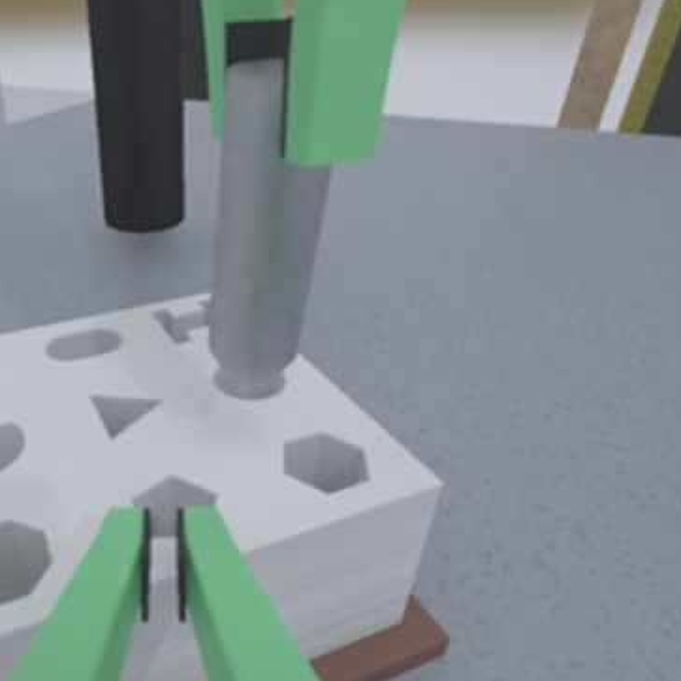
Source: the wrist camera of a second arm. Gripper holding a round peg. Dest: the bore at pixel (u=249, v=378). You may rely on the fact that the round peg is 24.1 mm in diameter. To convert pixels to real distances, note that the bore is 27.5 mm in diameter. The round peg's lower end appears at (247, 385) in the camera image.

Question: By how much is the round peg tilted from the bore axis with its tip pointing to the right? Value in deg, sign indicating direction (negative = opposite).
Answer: -3

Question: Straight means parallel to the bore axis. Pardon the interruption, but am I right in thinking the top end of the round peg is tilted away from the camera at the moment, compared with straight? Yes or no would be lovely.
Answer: No

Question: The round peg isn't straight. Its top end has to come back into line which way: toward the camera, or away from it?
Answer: away

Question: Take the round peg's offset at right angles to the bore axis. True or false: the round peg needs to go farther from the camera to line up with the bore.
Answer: True

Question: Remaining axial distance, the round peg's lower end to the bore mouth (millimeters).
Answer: 29.3 mm

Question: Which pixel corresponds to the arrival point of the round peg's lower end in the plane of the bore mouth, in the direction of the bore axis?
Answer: (243, 463)

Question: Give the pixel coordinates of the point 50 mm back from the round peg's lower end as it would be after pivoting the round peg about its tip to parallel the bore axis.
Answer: (257, 213)
